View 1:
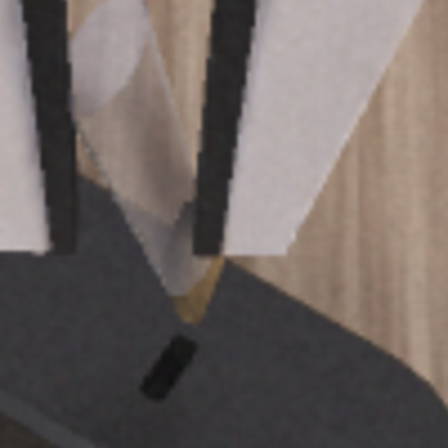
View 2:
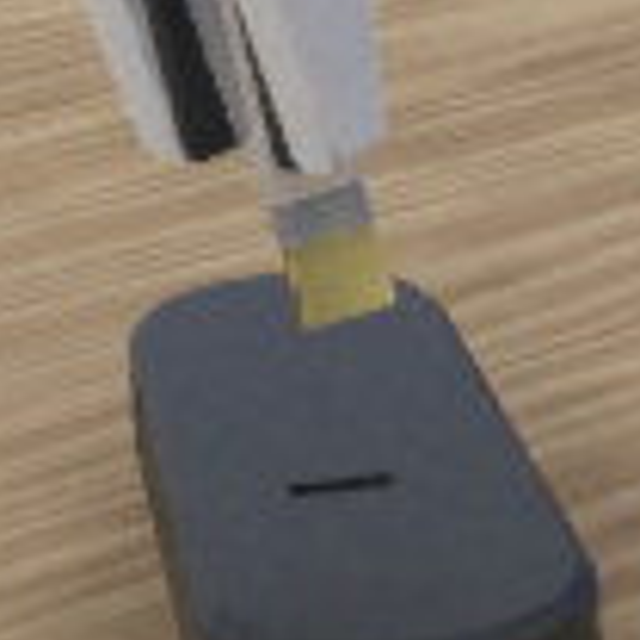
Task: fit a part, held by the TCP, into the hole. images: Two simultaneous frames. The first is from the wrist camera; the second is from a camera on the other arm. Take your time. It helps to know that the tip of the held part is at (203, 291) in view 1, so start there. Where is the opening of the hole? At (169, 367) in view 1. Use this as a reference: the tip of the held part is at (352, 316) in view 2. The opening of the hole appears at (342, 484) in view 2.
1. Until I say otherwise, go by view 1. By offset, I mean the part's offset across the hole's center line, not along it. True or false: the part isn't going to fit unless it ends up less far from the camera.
True
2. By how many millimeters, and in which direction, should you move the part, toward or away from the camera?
1 mm toward the camera
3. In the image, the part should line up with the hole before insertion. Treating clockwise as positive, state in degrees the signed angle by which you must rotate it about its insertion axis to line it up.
+10°
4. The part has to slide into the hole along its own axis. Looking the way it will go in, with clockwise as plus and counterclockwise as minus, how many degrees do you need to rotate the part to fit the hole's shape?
+10°
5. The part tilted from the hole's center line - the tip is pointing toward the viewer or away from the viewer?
Away
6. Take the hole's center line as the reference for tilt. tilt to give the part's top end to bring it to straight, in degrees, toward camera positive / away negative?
-6°
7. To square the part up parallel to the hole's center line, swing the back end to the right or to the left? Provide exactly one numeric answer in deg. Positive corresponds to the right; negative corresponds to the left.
20
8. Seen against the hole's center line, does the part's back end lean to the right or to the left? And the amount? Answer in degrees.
20 deg left
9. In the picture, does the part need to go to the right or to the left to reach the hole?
It needs to go to the left.
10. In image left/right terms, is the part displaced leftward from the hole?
No
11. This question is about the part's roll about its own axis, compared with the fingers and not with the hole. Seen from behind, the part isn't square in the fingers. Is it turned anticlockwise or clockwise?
clockwise
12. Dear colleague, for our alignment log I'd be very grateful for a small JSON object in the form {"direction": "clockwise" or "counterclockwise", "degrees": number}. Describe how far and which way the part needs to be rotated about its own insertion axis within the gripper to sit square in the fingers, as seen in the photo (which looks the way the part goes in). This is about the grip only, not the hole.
{"direction": "counterclockwise", "degrees": 20}
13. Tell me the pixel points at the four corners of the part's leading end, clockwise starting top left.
(207, 256), (225, 260), (199, 326), (181, 322)
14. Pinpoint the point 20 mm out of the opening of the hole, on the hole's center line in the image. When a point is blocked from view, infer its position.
(204, 239)
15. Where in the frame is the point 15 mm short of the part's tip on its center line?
(158, 184)
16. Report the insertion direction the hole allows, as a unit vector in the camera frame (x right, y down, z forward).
[-0.14, 0.39, 0.91]
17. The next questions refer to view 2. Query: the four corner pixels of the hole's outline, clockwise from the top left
(287, 485), (392, 471), (398, 484), (291, 497)
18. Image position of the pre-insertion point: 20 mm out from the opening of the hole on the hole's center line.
(320, 186)
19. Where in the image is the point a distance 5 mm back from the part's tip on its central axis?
(329, 241)
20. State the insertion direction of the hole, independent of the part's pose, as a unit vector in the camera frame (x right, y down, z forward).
[0.06, 0.98, 0.21]
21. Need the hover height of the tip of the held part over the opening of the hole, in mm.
11
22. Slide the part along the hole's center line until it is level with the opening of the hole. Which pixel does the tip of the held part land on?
(364, 485)
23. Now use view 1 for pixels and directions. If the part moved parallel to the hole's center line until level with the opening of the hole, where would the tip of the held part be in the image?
(183, 359)
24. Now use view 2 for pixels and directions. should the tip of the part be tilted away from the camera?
yes
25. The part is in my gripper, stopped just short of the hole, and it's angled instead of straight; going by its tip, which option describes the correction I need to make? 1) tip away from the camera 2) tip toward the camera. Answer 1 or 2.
1
